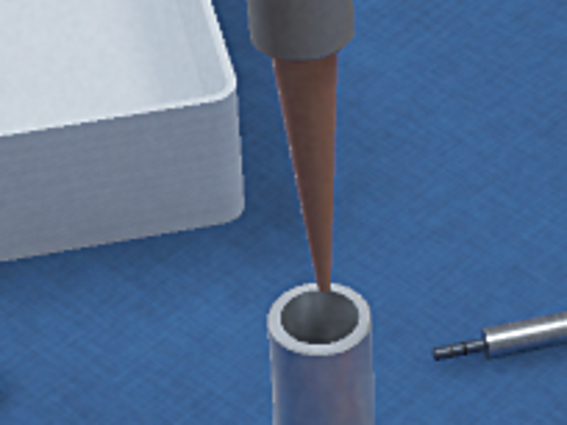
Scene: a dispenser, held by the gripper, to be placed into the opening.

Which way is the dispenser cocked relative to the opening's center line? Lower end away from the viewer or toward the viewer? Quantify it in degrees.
toward, 6°
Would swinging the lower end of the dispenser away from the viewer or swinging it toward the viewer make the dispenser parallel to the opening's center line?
away
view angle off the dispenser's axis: 53°
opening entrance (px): (319, 317)
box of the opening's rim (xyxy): [280, 289, 359, 345]
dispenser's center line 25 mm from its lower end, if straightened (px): (319, 179)
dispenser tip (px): (324, 288)
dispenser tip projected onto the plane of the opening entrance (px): (325, 315)
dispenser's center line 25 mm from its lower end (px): (314, 170)
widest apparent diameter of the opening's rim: 79 px
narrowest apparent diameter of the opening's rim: 55 px
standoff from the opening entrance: 0.66 cm
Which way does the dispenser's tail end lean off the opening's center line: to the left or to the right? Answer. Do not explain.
left
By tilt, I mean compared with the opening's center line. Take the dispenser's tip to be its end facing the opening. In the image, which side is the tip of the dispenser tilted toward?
Right
